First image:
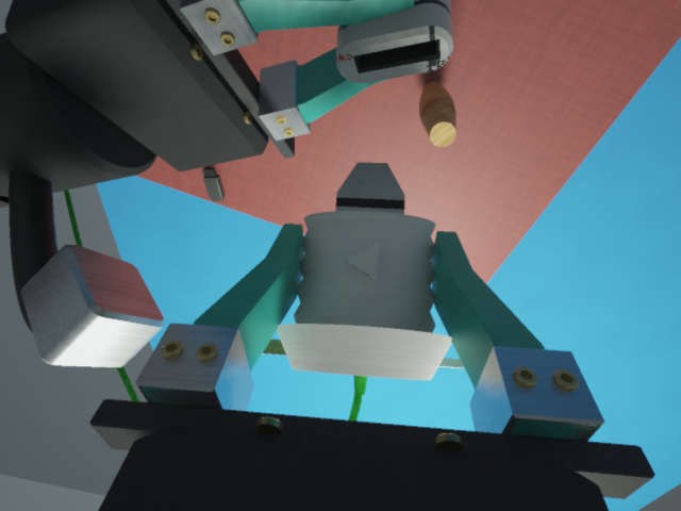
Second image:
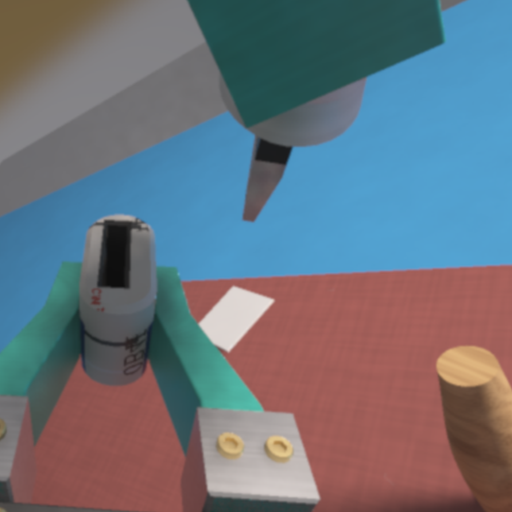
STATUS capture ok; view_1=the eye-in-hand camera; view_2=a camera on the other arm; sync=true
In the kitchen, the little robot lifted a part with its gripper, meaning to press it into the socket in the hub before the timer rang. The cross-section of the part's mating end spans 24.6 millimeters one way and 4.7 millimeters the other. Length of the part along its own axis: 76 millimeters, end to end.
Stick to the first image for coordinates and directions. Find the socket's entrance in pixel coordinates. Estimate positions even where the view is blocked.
(396, 57)
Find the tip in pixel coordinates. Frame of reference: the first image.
(372, 164)
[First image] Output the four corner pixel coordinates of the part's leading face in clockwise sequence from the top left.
(357, 162), (387, 163), (386, 166), (357, 165)
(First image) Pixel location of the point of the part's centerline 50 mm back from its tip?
(365, 294)
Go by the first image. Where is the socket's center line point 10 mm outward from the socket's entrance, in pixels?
(396, 82)
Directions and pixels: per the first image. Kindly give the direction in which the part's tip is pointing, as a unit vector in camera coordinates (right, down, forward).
[0.07, -0.96, 0.28]
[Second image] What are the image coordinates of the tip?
(249, 204)
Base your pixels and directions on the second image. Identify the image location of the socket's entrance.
(115, 251)
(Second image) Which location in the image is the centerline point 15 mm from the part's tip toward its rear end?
(272, 130)
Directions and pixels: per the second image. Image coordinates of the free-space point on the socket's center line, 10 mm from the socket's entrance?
(117, 217)
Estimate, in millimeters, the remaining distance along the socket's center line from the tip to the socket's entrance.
22.5 mm
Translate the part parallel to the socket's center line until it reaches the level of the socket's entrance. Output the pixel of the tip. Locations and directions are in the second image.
(226, 291)
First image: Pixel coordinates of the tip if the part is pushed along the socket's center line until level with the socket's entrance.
(373, 114)
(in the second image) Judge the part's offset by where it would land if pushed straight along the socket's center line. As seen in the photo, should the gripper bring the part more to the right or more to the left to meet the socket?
It should bring it more to the left.
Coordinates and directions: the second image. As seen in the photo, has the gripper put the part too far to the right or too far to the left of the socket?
It has put it too far to the right.
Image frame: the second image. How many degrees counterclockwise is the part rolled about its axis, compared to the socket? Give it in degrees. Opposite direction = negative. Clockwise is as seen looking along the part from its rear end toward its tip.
-13
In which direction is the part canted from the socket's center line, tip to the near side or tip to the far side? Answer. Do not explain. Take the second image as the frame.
far side
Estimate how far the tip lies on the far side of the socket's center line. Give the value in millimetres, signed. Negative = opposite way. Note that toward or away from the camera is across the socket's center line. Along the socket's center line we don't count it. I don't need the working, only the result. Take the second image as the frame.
-9.2
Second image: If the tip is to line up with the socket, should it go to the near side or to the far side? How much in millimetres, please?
far side, 9.2 mm
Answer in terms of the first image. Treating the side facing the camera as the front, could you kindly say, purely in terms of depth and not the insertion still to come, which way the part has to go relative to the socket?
Toward the front
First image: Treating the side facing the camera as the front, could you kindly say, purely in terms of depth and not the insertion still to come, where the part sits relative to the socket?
Behind it
